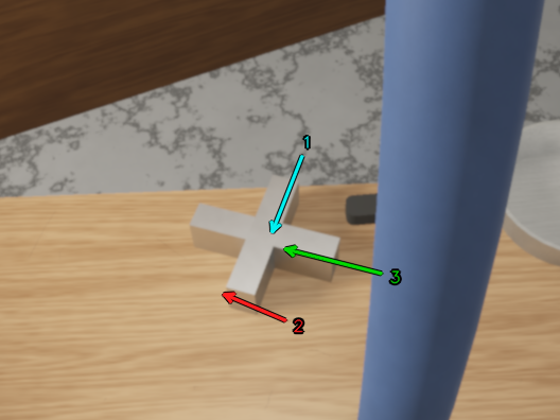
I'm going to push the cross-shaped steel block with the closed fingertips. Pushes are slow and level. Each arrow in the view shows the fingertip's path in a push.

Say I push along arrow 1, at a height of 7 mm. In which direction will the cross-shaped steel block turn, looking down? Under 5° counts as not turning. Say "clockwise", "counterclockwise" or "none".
none
